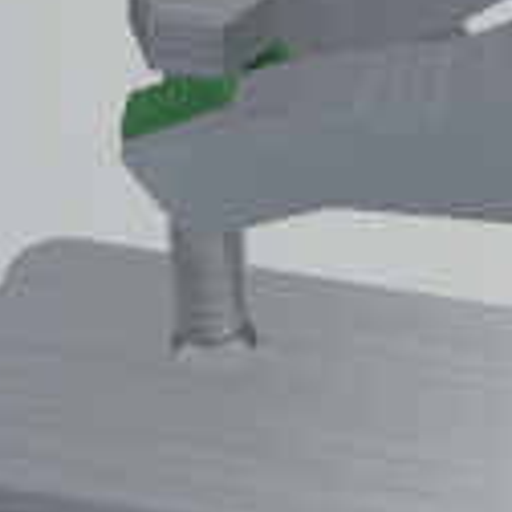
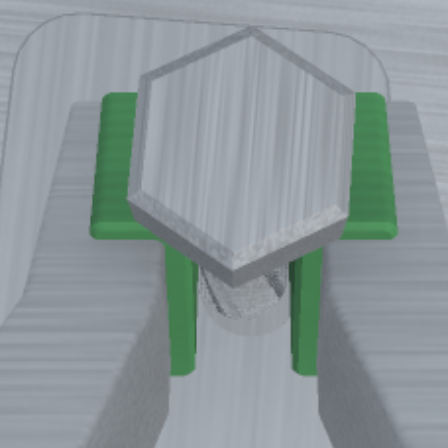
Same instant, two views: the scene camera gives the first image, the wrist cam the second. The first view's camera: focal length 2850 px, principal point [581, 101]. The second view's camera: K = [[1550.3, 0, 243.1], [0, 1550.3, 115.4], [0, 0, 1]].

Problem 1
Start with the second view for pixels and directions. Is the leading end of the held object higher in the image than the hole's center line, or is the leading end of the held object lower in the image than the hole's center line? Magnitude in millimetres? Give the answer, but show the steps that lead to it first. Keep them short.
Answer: Leading end at [242, 275], hole at [250, 285]
Gap along the axis ≈ 4.6 mm
Pushed straight in, it lands at [242, 282]
Its miss has a component of 2.8 px up in the image
Scale that way ≈ 8.89 px/mm
Offset = 2.8 / 8.89 = 0.3 mm
Answer: Higher, 0.3 mm
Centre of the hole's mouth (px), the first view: [214, 339]
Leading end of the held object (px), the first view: [210, 321]
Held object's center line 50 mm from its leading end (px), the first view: [202, 46]
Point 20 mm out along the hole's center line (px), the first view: [211, 237]
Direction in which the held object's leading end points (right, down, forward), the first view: [-0.07, 0.72, 0.69]
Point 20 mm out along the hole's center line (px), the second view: [251, 255]
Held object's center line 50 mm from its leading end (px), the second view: [242, 178]
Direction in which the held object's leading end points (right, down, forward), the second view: [0.00, 0.25, 0.97]
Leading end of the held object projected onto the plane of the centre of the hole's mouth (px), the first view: [211, 344]
